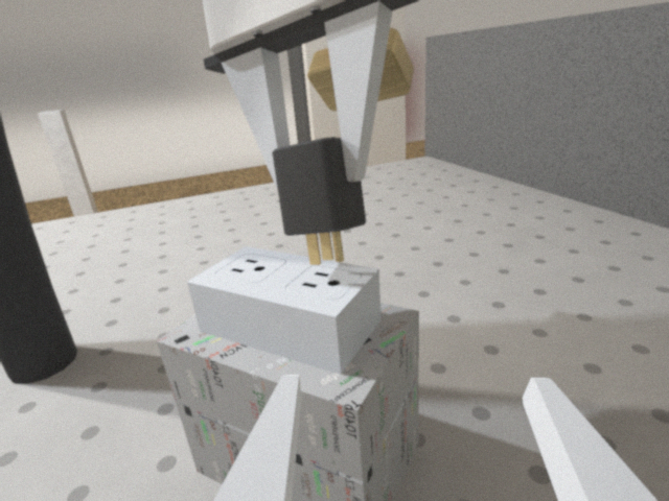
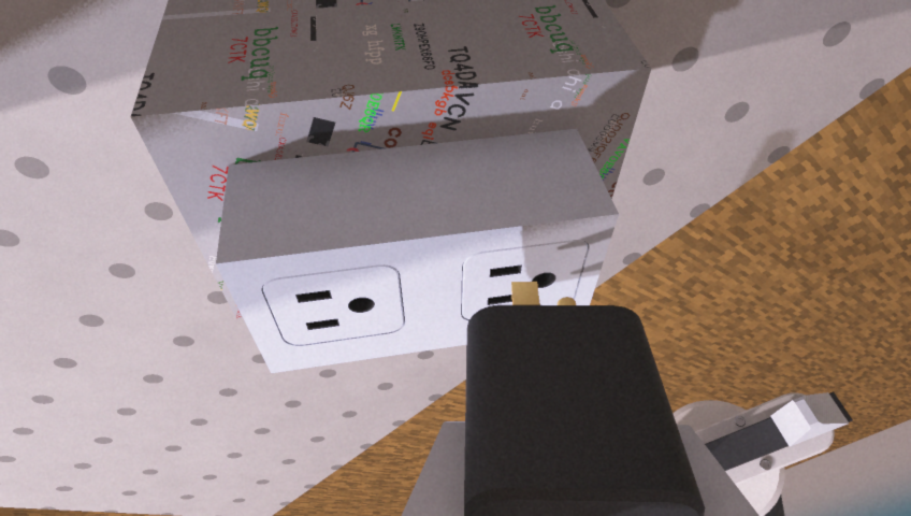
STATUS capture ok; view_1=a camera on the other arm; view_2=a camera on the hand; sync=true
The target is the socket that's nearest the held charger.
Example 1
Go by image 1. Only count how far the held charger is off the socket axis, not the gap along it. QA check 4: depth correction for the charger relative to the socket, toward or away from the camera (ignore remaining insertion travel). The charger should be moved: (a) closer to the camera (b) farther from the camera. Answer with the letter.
a
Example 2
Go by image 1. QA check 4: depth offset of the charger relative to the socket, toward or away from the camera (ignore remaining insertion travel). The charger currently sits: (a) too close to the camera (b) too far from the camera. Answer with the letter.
b
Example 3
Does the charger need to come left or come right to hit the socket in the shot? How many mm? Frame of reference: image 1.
Left, 4.3 mm
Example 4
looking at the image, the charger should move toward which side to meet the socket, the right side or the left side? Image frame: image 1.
the left side
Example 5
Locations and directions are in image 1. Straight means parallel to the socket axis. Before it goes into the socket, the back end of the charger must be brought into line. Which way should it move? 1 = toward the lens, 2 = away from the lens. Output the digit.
1
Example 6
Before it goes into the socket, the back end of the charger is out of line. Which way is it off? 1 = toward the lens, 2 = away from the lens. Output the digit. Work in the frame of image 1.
2
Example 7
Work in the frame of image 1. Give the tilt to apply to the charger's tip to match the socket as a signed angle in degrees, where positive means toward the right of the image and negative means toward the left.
-2°
